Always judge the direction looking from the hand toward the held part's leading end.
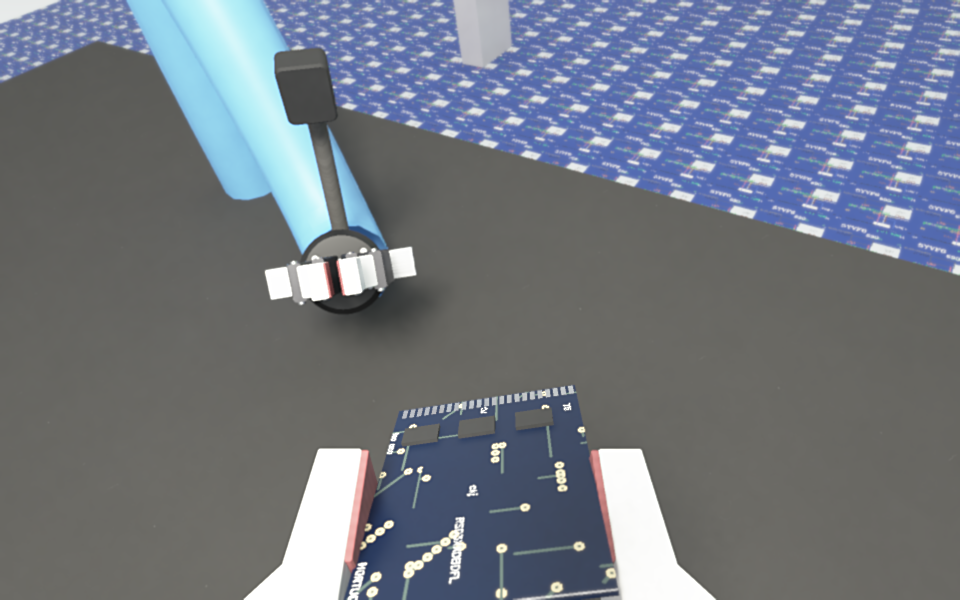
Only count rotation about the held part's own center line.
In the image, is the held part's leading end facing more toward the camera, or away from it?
Away
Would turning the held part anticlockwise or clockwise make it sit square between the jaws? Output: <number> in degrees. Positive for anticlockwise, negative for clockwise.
-11.5
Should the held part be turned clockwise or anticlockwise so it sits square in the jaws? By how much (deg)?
11.5° clockwise
